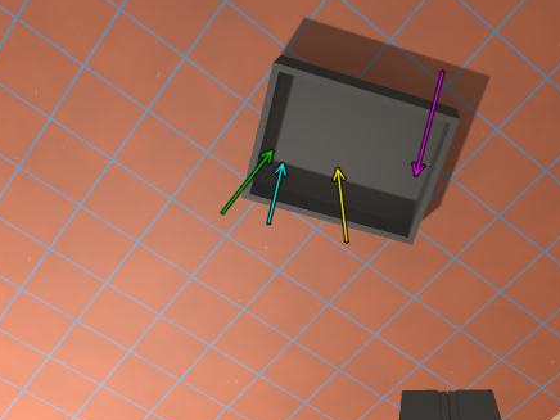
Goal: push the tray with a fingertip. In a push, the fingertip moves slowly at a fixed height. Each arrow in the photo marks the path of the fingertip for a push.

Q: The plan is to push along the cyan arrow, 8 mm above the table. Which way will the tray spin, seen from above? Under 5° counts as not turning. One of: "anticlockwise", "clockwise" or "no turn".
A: clockwise
